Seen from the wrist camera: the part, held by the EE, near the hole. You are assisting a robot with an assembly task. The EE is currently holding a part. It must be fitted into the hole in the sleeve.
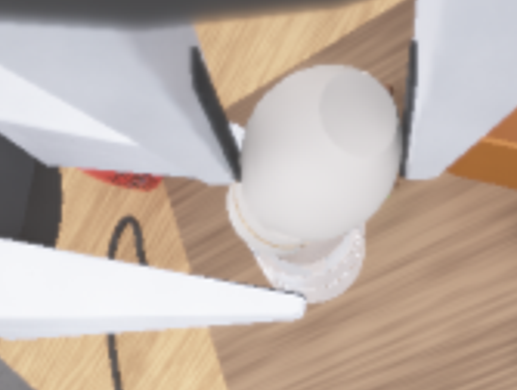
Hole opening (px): (302, 217)
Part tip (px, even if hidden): (273, 209)
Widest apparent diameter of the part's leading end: 94 px
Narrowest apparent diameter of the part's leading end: 83 px
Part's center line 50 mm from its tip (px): (347, 127)
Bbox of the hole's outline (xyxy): [254, 169, 349, 264]
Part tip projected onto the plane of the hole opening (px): (283, 236)

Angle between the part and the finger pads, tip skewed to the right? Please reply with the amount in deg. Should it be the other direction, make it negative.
-22

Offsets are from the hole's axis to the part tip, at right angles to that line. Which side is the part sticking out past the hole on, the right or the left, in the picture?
left

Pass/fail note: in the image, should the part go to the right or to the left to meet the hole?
To the right

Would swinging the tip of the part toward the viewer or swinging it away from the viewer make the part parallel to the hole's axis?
Toward

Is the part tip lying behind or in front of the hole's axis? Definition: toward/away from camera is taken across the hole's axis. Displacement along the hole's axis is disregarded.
In front
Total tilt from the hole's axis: 22 degrees
